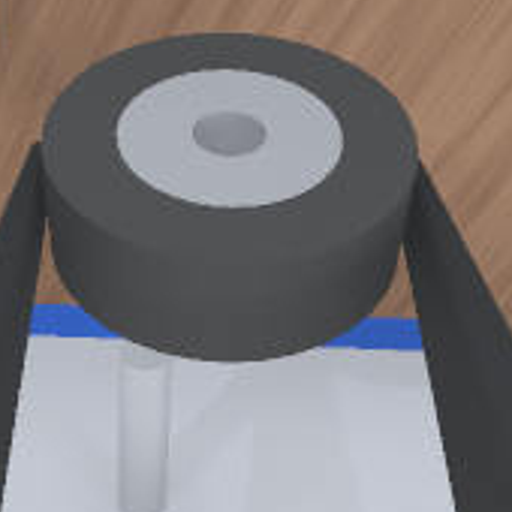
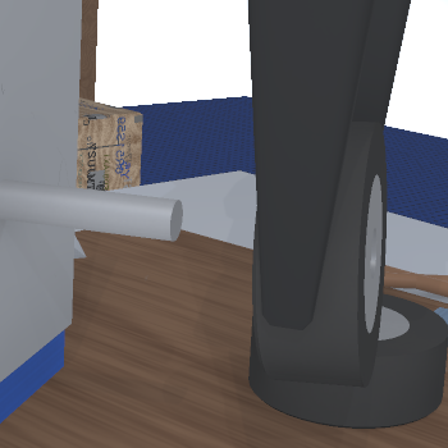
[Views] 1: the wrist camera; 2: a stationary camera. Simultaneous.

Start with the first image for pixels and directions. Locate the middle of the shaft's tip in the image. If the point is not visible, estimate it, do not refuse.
[145, 350]
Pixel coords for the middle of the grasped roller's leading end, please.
[224, 235]
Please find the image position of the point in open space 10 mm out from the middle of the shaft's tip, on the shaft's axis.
[146, 303]
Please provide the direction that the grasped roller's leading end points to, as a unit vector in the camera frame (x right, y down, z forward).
[-0.01, 0.73, 0.68]
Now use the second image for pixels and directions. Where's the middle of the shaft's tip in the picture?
[176, 220]
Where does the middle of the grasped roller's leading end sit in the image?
[278, 247]
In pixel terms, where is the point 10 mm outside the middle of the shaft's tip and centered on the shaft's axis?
[223, 226]
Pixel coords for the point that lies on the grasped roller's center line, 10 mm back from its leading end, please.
[330, 250]
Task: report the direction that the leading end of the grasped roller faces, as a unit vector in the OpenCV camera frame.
[-0.98, -0.04, 0.20]
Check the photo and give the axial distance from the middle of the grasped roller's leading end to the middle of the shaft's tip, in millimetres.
23.8
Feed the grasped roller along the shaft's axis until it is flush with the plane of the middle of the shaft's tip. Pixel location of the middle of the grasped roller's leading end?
[159, 232]
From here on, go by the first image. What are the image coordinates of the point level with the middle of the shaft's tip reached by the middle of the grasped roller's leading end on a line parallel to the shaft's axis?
[214, 353]
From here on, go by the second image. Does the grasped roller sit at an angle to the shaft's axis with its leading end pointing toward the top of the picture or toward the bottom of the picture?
down
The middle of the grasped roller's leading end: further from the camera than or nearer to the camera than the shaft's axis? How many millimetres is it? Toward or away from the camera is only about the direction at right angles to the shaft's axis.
10.4 mm nearer
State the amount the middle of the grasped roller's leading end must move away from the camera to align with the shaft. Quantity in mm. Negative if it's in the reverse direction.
+10.4
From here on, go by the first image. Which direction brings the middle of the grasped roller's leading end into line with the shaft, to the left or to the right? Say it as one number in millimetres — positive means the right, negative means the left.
-10.8
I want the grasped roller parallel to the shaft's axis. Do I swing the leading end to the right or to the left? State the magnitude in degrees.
1° left
